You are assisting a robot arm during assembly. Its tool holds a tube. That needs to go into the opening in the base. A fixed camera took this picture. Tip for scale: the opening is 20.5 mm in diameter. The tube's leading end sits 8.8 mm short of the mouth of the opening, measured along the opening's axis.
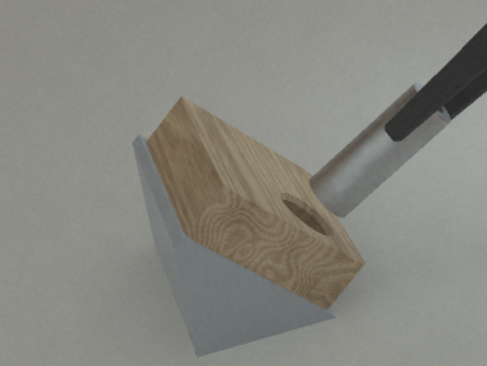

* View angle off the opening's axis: 76 degrees
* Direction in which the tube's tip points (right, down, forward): [-0.73, 0.63, 0.26]
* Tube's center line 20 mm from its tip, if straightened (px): (361, 155)
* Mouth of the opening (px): (307, 214)
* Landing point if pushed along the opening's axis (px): (312, 216)
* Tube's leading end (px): (327, 197)

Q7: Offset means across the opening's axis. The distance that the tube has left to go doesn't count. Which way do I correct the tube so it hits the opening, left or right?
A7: left

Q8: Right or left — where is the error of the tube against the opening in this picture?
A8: Right
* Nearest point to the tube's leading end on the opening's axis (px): (322, 196)
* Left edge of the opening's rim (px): (284, 196)

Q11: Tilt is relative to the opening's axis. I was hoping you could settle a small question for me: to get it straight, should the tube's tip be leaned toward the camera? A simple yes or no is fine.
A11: Yes

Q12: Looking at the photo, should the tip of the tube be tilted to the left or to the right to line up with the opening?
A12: To the right.

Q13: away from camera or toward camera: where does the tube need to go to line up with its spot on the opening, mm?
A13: toward camera, 3.2 mm
